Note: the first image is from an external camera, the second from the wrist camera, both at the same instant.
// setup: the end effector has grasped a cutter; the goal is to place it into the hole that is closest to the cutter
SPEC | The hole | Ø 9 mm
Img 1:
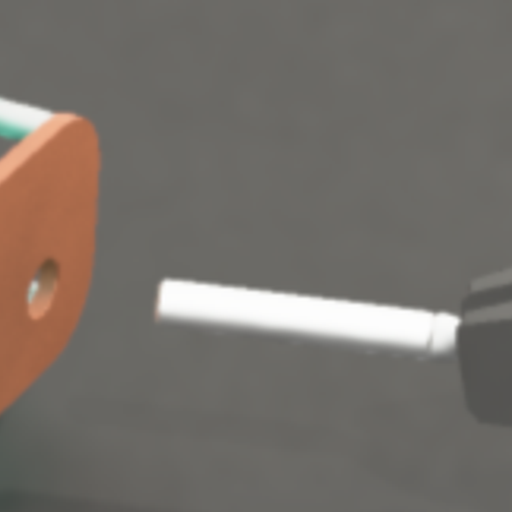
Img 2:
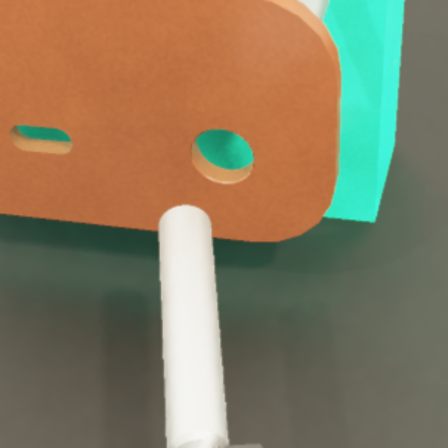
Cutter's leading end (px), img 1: x=158, y=303
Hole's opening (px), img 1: x=43, y=288
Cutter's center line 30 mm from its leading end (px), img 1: x=369, y=329
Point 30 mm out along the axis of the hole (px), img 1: x=230, y=343
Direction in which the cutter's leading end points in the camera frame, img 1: [-0.96, -0.15, 0.24]
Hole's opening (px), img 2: x=222, y=156
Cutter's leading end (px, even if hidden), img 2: x=184, y=222
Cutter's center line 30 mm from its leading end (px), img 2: x=194, y=394
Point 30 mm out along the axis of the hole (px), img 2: x=165, y=301
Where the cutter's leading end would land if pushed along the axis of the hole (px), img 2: x=219, y=137
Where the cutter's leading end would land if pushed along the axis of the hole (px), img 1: x=43, y=269

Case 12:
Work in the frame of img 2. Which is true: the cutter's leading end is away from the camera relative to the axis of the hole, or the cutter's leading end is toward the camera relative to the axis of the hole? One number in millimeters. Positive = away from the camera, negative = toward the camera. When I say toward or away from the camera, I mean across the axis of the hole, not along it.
-2.9

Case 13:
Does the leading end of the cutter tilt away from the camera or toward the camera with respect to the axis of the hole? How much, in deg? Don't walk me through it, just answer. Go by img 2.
Away, 6°

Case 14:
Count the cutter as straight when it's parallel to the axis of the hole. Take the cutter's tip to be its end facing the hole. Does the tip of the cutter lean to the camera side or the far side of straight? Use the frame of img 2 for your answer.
It leans to the far side, by 6°.

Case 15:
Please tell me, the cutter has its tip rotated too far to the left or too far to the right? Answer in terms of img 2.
Too far to the left.

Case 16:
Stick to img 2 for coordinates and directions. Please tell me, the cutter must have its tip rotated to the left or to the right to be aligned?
To the right.
